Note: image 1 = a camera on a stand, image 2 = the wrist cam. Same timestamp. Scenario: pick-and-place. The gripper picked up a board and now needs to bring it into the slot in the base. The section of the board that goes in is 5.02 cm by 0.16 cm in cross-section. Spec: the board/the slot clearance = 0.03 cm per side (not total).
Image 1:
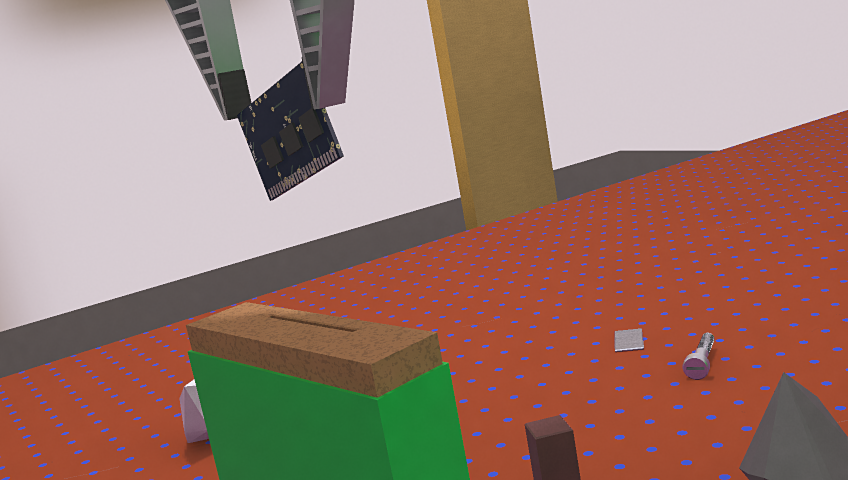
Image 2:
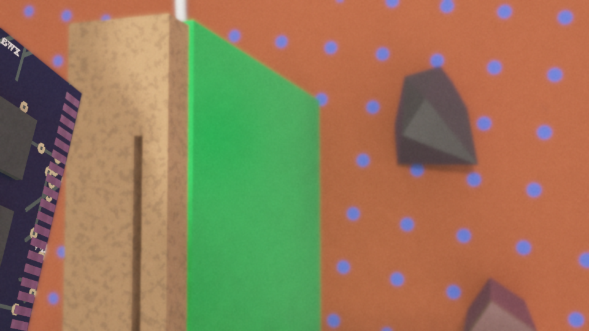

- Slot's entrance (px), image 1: (309, 322)
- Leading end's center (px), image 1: (304, 180)
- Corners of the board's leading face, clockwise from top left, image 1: (270, 200), (339, 158), (343, 157), (274, 199)
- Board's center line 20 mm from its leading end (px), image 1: (284, 127)
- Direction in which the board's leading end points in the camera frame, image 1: [0.36, 0.93, -0.02]
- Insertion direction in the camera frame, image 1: [0.18, 0.96, 0.21]
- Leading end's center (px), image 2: (44, 239)
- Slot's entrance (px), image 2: (135, 244)
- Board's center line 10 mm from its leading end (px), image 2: (0, 221)
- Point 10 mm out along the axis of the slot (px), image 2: (111, 246)
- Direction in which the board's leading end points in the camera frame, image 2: [0.27, 0.36, 0.89]
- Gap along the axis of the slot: 48 mm
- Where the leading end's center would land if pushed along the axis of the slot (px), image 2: (185, 229)
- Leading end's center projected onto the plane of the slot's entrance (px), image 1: (332, 309)
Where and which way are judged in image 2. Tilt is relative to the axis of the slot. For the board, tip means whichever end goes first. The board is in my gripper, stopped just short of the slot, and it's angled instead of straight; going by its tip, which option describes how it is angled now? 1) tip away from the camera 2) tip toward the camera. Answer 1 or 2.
1
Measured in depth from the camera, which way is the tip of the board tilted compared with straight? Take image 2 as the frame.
Away from the camera
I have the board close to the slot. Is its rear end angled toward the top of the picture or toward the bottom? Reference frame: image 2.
Top
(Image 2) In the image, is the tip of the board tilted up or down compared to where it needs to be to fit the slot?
down
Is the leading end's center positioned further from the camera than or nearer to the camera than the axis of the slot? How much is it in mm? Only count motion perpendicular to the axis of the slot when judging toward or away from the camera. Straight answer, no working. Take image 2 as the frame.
Nearer, 13 mm
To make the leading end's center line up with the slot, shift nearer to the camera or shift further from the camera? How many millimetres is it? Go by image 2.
Further, 13 mm
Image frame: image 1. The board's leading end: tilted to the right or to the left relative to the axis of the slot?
Right
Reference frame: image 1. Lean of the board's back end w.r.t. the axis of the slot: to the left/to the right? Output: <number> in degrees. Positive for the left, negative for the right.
+9
